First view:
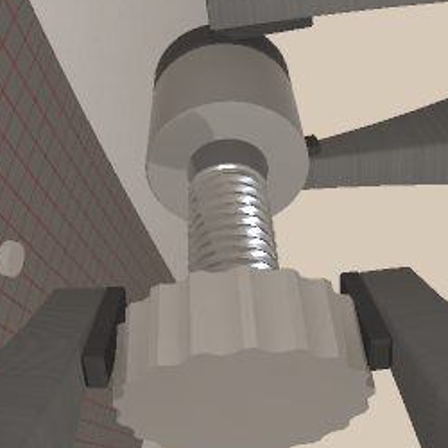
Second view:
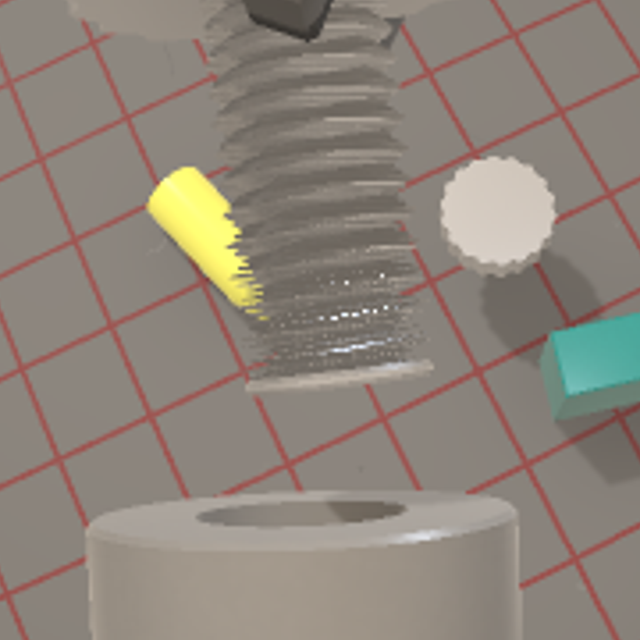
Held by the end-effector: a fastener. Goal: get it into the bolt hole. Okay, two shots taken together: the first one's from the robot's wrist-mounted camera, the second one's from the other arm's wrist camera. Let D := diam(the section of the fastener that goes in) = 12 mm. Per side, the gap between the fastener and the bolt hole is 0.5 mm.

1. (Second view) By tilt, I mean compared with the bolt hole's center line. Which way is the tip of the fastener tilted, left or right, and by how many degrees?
Right, 5 degrees
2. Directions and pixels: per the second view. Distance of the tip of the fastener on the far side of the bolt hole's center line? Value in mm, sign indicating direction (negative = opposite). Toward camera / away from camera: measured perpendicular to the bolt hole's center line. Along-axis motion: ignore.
0.1
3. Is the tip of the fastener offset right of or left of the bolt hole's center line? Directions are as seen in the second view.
Right
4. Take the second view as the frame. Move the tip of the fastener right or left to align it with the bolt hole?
Left
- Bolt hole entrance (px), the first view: (227, 171)
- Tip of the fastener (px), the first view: (227, 190)
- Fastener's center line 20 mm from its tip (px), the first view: (236, 301)
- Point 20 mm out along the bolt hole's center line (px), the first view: (233, 263)
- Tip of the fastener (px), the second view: (340, 385)
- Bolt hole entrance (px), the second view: (301, 512)
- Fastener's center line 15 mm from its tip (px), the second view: (310, 142)
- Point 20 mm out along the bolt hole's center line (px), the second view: (288, 185)
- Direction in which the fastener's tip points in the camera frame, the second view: [0.12, 0.99, -0.08]
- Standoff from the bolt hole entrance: 7.7 mm
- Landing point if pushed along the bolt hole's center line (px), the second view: (345, 510)
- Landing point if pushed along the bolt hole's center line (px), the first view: (225, 158)
